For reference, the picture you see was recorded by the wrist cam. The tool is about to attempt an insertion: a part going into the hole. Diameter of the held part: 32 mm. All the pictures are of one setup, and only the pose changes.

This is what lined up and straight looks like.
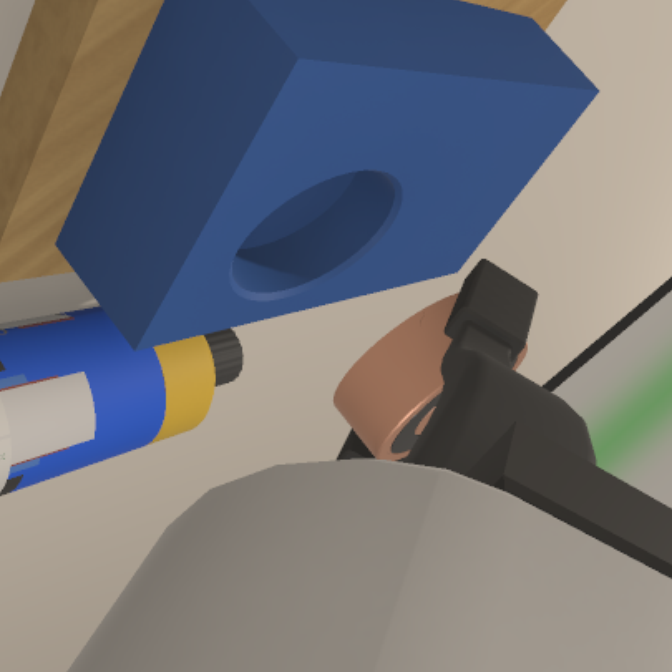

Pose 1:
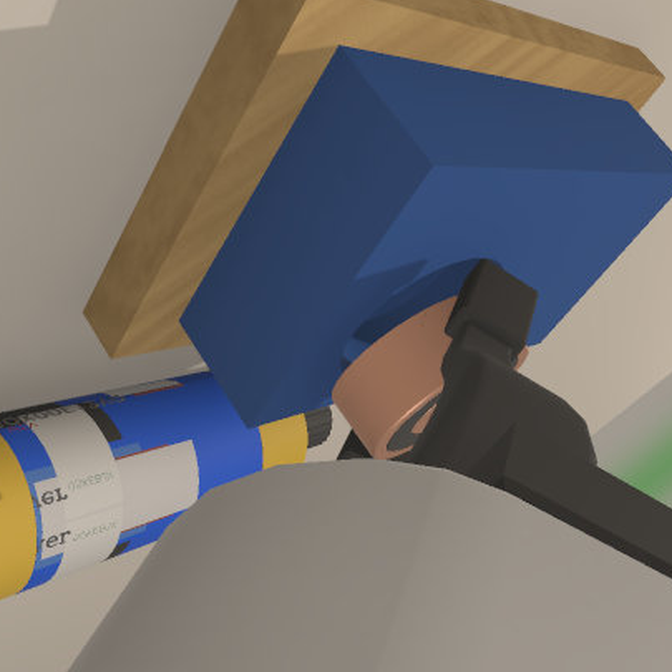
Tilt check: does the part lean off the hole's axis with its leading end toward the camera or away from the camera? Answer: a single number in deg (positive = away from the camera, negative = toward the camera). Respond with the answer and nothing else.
-4
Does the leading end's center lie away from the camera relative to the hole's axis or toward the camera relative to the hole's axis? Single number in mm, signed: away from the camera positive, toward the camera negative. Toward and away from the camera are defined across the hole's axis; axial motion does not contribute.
-5
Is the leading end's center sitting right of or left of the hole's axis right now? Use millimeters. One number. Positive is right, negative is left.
-5
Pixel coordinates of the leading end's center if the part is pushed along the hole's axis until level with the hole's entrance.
(398,325)

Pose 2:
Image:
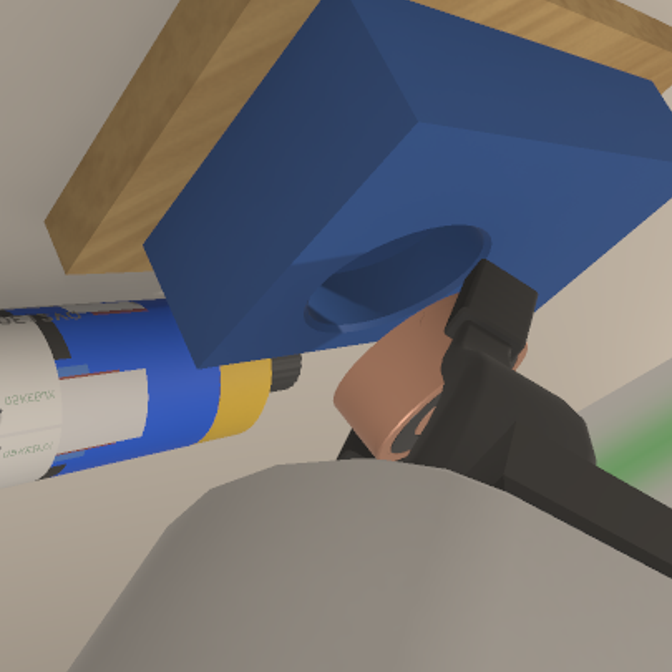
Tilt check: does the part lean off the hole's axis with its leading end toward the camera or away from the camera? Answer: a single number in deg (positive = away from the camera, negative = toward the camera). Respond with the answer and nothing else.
0
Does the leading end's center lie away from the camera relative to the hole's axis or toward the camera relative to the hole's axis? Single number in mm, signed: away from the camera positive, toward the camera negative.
4
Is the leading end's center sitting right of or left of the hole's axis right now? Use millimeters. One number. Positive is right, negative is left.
-4
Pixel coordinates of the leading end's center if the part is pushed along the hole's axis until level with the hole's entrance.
(387,298)

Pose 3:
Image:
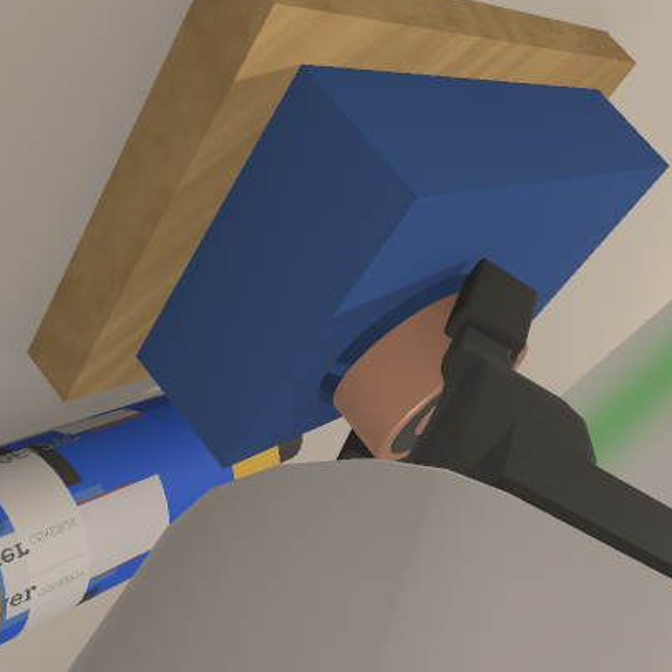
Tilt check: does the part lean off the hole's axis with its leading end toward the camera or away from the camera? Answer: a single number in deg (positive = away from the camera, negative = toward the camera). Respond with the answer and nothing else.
1
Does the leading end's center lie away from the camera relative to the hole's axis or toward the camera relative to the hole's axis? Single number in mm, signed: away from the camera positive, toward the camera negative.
0
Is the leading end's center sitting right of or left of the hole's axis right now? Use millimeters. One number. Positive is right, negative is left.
0
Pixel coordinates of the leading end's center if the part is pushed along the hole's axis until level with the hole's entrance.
(405,339)

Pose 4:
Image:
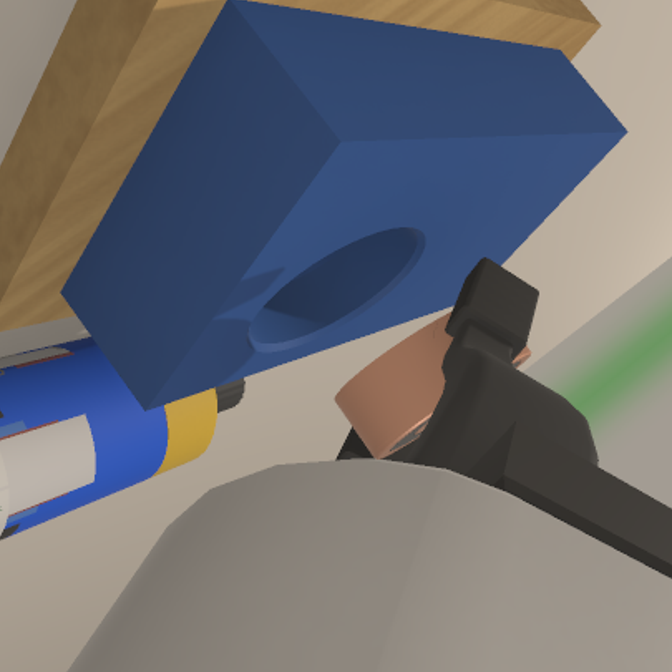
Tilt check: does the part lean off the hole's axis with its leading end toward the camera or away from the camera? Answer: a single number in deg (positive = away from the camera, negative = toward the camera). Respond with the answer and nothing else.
-5
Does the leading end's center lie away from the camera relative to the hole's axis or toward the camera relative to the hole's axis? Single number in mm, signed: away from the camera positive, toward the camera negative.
1
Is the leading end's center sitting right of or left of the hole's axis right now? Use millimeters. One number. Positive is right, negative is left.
4
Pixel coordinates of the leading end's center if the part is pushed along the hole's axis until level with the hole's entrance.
(364,279)

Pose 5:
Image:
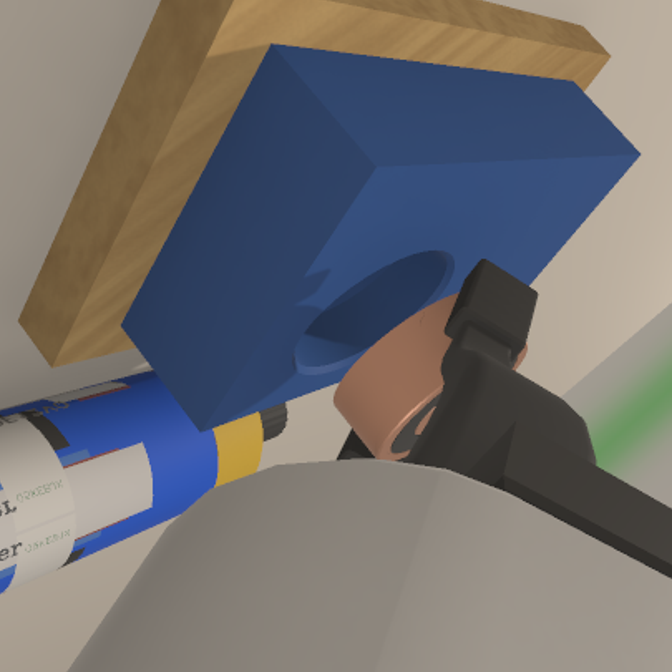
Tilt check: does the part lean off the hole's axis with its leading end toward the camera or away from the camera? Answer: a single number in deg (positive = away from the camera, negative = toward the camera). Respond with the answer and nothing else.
0
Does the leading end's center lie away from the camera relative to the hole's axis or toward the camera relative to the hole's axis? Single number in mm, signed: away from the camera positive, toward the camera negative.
-6
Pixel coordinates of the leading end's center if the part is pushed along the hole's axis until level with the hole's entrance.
(375,302)

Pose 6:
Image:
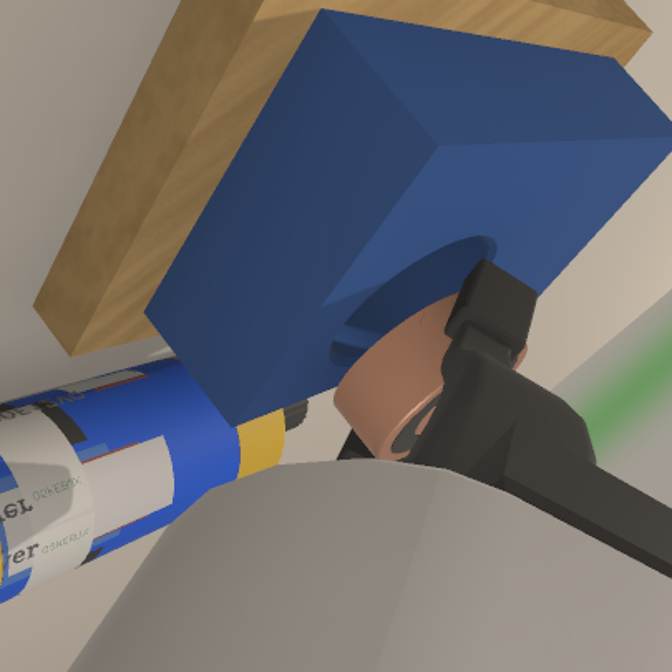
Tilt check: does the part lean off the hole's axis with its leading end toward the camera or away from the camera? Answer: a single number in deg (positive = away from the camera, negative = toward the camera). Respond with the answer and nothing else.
2
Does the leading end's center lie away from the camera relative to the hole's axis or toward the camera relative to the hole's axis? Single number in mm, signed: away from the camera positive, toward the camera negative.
4
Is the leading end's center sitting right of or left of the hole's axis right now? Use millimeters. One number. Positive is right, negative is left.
-6
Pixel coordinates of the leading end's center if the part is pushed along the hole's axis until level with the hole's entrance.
(395,327)

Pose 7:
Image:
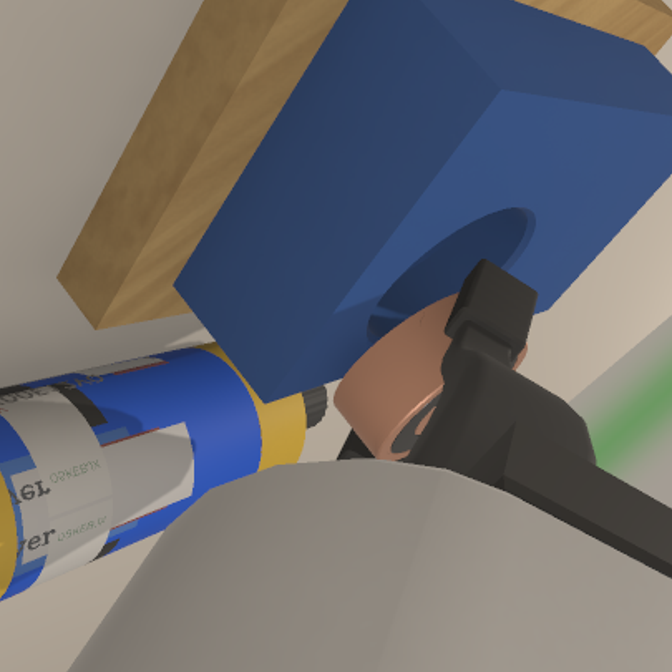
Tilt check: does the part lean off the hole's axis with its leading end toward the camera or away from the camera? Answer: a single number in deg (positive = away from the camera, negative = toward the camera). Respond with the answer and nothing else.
0
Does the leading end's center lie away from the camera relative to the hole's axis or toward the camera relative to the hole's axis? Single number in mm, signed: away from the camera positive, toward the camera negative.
10
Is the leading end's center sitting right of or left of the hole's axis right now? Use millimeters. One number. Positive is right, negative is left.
-13
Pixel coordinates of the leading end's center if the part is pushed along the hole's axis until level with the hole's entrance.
(406,340)
